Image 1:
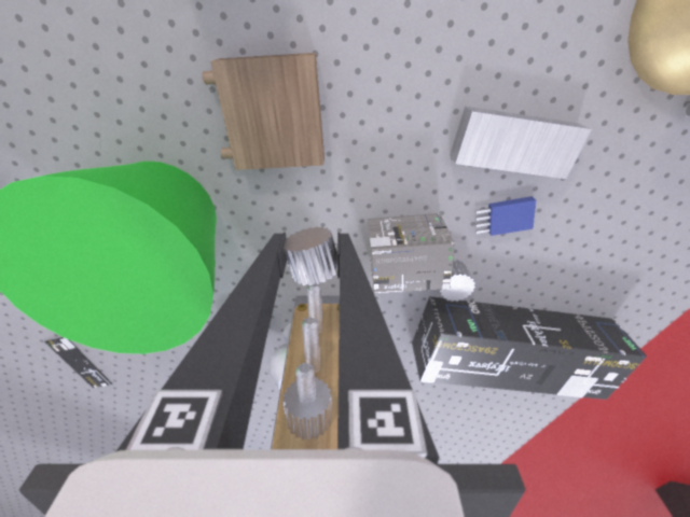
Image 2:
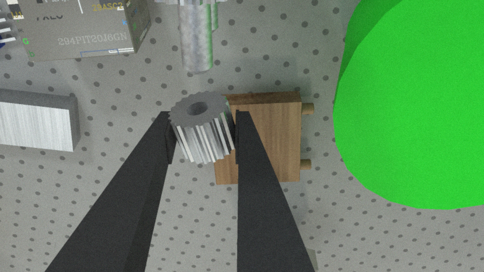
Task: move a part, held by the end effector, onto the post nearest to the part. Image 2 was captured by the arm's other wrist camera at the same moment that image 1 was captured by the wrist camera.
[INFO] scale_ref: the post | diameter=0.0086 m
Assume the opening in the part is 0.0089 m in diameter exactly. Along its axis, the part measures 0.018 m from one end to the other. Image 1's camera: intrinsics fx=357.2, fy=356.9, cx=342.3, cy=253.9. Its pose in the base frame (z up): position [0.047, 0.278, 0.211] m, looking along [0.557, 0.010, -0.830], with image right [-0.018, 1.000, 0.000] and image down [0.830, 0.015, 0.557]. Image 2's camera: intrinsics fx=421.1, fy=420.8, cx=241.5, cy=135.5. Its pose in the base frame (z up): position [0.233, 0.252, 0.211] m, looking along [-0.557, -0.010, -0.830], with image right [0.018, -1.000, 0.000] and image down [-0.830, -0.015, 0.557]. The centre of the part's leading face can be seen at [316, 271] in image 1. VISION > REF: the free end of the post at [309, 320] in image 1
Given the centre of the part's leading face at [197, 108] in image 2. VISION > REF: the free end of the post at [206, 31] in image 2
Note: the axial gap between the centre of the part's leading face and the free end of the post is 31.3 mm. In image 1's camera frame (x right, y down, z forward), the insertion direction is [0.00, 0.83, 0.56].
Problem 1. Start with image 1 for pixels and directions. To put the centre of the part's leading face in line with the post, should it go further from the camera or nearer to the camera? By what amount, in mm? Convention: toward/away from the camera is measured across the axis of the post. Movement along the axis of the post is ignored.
nearer, 2 mm
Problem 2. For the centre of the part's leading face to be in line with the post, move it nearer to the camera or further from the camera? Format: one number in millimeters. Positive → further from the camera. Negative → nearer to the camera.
-2
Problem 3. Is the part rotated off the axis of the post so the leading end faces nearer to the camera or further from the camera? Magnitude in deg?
nearer, 6°
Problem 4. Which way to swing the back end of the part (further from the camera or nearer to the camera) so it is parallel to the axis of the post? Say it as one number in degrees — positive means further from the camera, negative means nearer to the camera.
-6
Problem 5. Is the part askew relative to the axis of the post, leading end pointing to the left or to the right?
right
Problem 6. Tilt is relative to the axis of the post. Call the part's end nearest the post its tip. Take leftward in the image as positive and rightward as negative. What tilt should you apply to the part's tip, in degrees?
12°
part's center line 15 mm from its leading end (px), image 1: [308, 244]
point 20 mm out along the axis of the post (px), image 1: [307, 291]
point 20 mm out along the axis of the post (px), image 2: [208, 84]
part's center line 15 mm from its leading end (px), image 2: [208, 137]
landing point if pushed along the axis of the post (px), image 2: [192, 29]
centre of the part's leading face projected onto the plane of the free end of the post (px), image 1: [319, 317]
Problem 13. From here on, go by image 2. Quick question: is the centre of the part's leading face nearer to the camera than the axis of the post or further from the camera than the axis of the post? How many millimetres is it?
further, 3 mm
